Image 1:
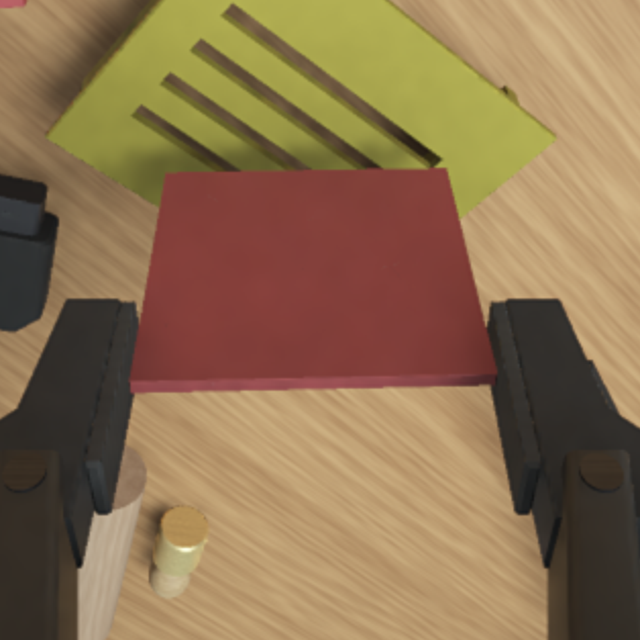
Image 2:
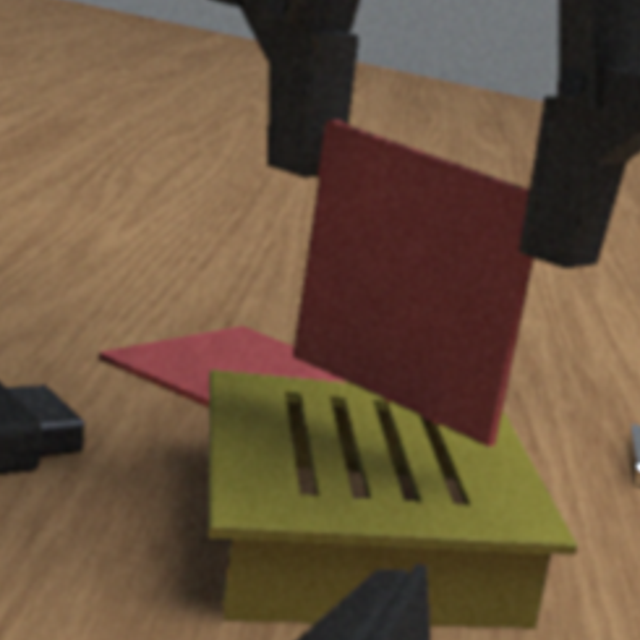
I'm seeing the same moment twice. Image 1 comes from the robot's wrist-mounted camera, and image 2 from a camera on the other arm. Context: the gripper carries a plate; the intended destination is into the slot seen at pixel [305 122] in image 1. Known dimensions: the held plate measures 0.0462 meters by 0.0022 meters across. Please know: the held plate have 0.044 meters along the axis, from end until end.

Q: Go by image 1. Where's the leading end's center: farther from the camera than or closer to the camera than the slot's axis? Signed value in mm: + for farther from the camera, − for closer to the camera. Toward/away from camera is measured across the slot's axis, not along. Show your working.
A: Image 1: leading end at [306, 174], slot at [305, 122]
Image 2: leading end at [390, 400], slot at [395, 446]
Let g be the gap along the axis, d the offset away from image 1's camera, and s the offset to the right in image 1
s ≈ 0.1 mm
In image 1 it looks 8.5 mm out along the axis: 0.56 g + 0.83 d = 8.5
In image 2 it looks 8.1 mm out along the axis: 0.93 g - 0.29 d - 0.23 s = 8.1
Solving: g = 9.9 mm, d = 3.6 mm
Answer: 3.6

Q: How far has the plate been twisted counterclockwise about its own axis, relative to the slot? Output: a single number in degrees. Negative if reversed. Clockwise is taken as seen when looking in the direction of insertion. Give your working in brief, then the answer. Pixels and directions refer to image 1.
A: Across its leading end, its midline runs from [166, 177] to [446, 172]
Matched to the slot, that would run from [194, 98] to [407, 243]
So it's rolled about 41° counterclockwise
Answer: 41

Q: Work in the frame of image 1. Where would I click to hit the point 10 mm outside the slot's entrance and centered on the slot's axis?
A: [305, 157]

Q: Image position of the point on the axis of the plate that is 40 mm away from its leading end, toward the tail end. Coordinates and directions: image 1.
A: [313, 359]

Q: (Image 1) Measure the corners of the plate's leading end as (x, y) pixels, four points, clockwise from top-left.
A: [165, 171], [446, 167], [445, 177], [166, 182]

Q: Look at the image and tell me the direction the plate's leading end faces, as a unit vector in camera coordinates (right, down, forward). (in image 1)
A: [-0.03, -0.55, 0.84]

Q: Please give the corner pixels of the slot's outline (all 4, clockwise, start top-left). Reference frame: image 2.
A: [372, 399], [388, 400], [422, 502], [403, 501]

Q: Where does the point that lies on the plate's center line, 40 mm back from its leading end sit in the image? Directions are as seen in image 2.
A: [428, 180]

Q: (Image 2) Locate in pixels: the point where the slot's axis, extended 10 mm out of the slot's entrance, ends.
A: [403, 395]

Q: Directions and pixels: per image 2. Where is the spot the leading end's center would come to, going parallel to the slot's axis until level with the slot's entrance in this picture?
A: [382, 450]

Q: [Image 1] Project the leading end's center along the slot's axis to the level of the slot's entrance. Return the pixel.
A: [306, 140]
